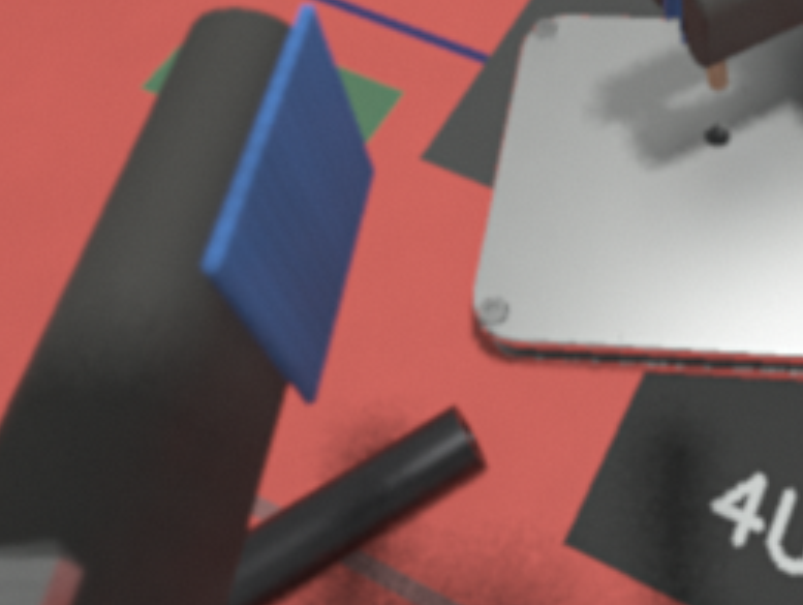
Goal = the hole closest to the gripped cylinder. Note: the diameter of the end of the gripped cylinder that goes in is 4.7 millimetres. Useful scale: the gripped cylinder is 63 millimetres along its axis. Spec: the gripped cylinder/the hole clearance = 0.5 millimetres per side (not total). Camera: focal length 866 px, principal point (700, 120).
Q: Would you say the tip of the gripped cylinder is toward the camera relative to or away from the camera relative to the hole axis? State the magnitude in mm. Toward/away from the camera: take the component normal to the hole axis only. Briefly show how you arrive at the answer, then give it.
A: Tip at (718, 83), hole at (717, 135)
Gap along the axis ≈ 14.5 mm
Pushed straight in, it lands at (718, 118)
Its miss has a component of 17.2 px away from the camera
Scale that way ≈ 3.78 px/mm
Offset = 17.2 / 3.78 = 4.6 mm
Answer: away, 4.6 mm

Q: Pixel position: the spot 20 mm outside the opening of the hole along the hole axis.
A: (717, 86)

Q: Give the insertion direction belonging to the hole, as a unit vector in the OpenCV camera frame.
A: [0.01, 0.52, 0.86]

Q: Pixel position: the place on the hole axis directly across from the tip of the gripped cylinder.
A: (717, 101)

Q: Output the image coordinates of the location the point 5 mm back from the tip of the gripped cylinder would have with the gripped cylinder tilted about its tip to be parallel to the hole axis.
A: (719, 69)

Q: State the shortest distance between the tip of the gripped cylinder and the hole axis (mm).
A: 4.6 mm
